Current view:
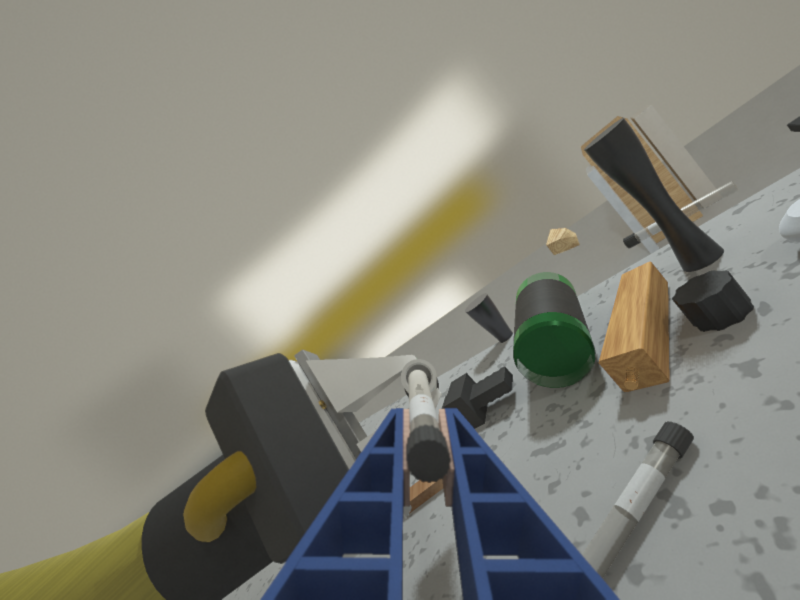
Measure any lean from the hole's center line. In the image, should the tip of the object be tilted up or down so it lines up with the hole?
down
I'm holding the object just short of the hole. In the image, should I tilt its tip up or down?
Down
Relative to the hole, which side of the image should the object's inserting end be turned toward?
Right
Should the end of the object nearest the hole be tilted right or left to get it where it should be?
right
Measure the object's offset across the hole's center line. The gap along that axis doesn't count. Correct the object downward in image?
No
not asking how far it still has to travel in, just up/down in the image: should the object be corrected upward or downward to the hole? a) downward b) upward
b
